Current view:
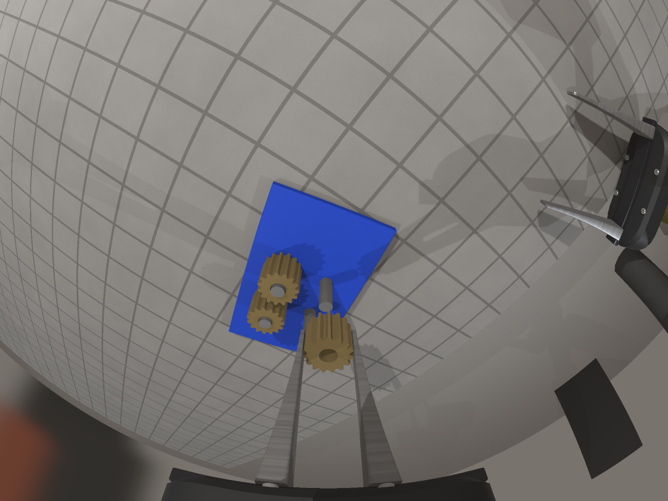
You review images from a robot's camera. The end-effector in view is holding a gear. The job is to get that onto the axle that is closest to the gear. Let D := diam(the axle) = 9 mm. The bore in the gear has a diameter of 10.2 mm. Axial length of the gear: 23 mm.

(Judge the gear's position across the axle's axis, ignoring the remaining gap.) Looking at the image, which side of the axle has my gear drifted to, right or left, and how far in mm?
Right, 2 mm
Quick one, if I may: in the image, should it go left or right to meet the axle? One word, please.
left
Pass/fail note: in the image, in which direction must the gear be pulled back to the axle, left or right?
Left
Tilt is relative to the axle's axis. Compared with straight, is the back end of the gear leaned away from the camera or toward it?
Toward the camera
